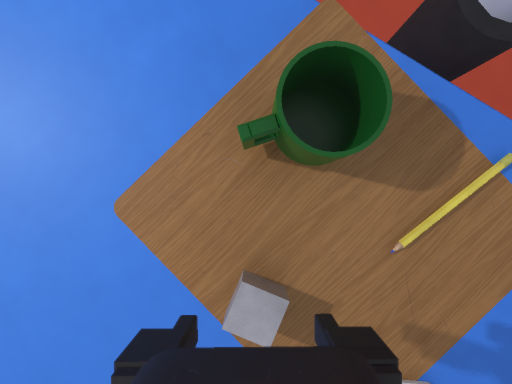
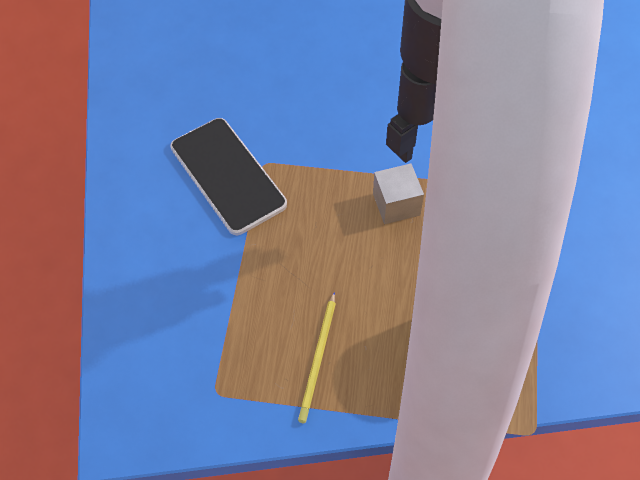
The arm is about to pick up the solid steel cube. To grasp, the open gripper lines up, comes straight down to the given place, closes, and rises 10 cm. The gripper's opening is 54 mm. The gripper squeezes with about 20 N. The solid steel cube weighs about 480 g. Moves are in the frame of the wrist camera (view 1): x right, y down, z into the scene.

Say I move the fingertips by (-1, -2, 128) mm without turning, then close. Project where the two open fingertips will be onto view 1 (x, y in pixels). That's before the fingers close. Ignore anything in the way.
(222, 267) and (287, 266)

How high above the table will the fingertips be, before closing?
17 mm

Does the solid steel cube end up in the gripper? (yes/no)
no

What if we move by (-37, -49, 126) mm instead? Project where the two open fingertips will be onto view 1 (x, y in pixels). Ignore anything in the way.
(178, 209) and (244, 208)

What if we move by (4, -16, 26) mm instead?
(214, 280) and (314, 279)
